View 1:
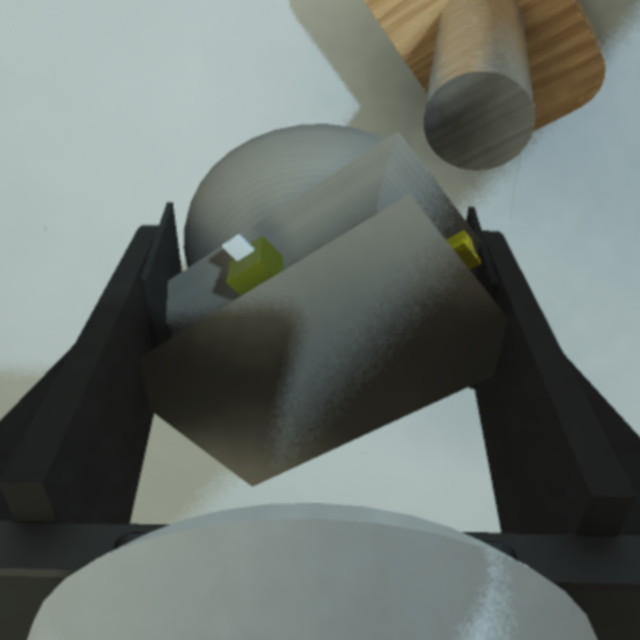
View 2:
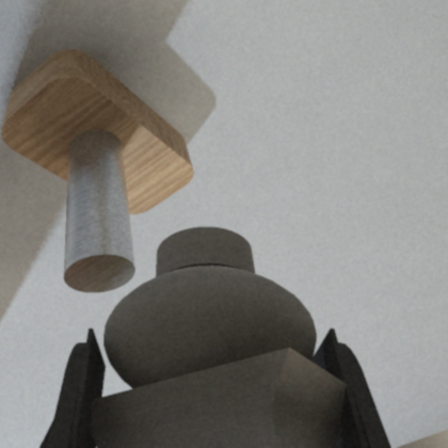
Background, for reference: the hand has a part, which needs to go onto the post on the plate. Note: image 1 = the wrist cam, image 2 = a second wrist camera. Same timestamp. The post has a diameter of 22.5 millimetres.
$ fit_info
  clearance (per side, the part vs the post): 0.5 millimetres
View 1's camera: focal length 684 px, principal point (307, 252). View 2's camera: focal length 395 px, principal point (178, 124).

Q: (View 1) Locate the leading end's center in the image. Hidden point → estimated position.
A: (320, 185)

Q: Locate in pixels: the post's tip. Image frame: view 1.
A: (478, 123)

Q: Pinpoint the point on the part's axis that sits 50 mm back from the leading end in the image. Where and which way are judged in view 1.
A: (317, 346)

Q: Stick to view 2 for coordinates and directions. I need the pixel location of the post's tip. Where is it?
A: (100, 274)

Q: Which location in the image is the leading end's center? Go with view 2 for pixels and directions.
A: (204, 253)

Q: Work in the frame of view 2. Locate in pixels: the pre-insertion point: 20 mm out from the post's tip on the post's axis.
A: (102, 339)

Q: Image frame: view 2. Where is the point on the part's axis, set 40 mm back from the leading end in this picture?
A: (213, 420)

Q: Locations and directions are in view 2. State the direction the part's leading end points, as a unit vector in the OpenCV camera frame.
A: [0.00, -0.65, 0.76]

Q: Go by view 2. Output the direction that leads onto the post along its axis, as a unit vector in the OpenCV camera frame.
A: [-0.18, -0.63, 0.75]

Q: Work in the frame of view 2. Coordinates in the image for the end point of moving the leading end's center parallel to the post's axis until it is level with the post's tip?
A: (198, 232)

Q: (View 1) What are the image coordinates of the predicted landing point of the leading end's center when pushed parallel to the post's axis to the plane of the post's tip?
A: (326, 168)

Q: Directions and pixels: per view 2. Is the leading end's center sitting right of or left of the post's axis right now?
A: right

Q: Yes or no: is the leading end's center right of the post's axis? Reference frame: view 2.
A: yes

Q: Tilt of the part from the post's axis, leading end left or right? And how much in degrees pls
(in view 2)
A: right, 10 degrees

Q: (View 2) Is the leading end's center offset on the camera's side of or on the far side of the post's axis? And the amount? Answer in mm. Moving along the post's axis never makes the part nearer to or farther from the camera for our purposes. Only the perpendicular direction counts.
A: camera's side, 14 mm

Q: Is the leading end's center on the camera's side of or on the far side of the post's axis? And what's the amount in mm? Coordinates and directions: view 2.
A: camera's side, 14 mm
